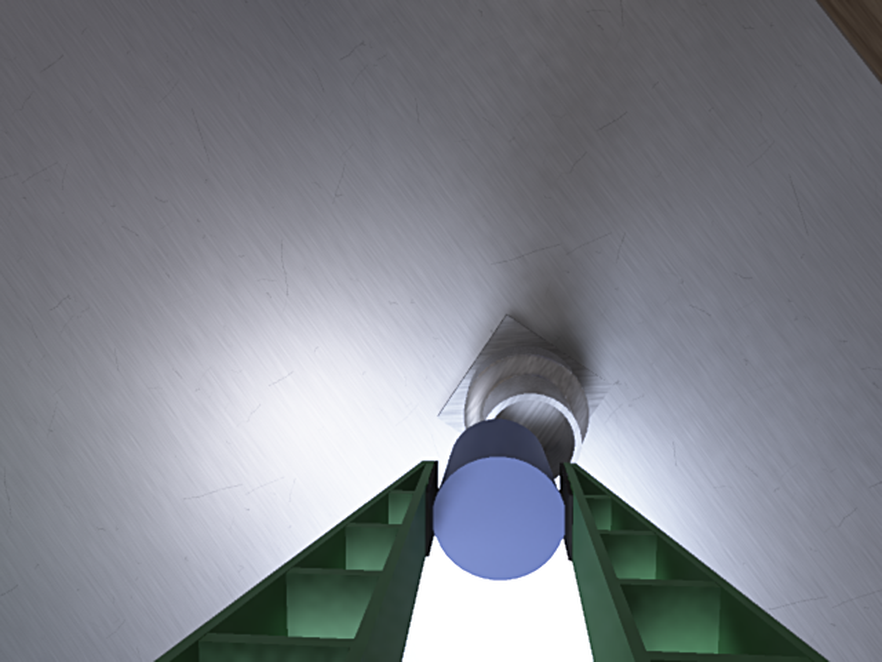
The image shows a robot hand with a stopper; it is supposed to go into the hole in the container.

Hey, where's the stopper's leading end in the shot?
x=497, y=465

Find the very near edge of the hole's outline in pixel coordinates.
x=527, y=399

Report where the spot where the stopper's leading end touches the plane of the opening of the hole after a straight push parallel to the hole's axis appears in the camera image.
x=497, y=428

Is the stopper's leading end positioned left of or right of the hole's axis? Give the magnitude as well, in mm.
Left, 9.8 mm

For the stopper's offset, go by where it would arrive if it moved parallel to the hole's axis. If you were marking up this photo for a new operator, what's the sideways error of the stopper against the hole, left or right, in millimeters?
Left, 9.8 mm

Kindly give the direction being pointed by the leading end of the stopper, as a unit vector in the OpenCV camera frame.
[0.06, -0.18, 0.98]

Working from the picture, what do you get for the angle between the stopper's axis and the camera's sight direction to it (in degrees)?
21.7 degrees

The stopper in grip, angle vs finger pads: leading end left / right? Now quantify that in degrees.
Left, 0.8 degrees

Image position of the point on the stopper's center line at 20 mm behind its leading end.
x=498, y=497

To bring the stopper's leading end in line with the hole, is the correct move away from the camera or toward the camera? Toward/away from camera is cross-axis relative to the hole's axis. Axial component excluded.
Away

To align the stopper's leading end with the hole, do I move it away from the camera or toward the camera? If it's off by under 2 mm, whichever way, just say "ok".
Away

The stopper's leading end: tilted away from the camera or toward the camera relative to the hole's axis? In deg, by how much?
Toward, 4.0 degrees

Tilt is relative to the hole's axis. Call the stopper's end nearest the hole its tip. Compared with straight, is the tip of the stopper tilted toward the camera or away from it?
The tip is tilted 4.0° toward the camera.

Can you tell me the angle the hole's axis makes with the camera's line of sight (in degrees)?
16.1 degrees

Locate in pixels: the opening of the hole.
x=530, y=443

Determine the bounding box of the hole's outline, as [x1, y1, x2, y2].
[486, 399, 575, 485]
